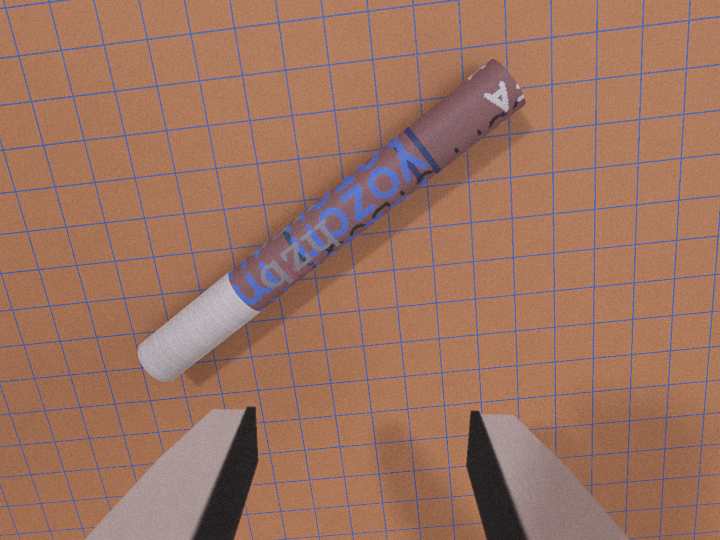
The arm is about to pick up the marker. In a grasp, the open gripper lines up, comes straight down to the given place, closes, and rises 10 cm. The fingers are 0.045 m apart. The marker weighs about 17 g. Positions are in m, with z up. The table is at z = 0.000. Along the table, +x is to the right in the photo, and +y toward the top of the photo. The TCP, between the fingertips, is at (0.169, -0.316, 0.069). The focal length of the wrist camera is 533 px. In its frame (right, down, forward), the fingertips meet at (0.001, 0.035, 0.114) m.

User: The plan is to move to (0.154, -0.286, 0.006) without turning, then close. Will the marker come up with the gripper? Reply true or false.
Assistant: true

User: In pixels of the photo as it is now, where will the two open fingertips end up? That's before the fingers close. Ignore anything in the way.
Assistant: (246, 231) and (390, 234)

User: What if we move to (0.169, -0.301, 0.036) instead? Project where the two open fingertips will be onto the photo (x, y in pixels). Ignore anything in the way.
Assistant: (279, 312) and (448, 315)

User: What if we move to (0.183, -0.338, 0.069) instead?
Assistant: (328, 519) and (527, 523)
